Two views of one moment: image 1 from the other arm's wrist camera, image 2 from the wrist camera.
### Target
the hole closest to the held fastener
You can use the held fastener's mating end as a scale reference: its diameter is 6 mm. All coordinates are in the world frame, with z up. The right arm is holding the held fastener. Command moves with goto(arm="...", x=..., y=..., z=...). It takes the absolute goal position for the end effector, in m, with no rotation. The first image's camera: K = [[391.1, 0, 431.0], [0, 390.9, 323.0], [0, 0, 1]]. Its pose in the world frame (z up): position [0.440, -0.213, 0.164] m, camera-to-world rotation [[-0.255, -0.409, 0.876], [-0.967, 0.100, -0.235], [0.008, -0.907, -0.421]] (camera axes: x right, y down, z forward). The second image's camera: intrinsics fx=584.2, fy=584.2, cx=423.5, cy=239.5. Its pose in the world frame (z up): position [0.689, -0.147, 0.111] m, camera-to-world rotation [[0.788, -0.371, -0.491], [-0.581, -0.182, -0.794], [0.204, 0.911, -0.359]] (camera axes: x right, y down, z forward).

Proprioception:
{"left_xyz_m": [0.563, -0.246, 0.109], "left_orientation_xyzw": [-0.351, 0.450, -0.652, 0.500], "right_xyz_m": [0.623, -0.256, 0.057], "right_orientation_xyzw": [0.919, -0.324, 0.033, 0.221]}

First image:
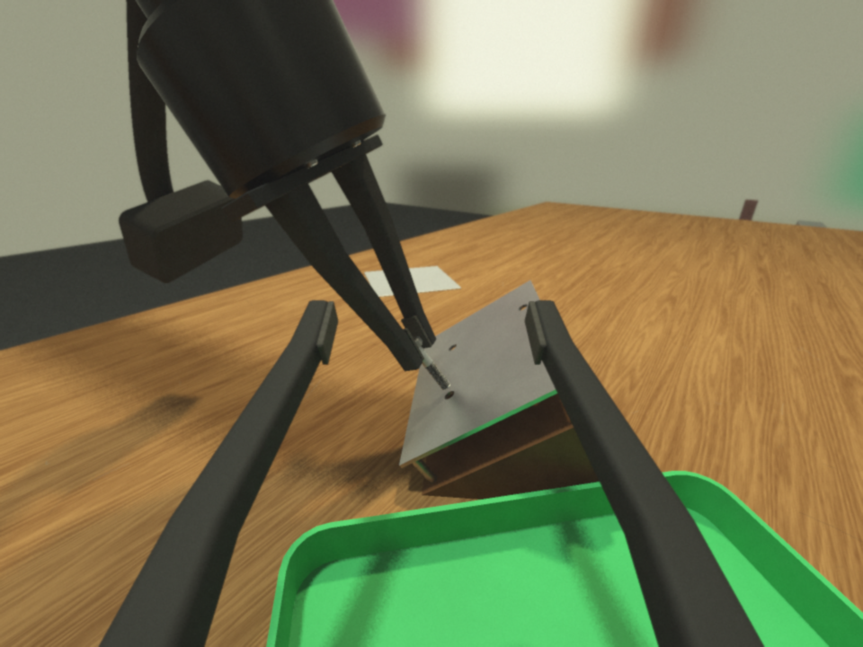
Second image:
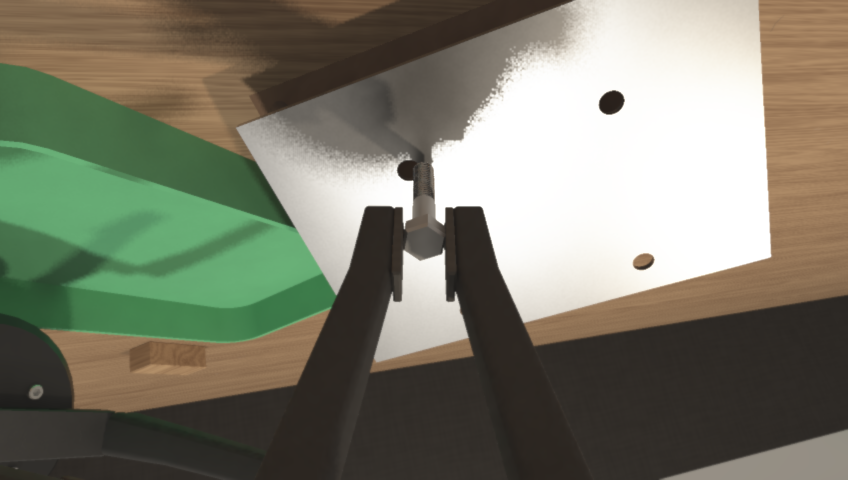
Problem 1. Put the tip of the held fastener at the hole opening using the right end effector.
goto(arm="right", x=0.618, y=-0.256, z=0.054)

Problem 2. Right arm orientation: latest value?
[0.919, -0.324, 0.033, 0.221]
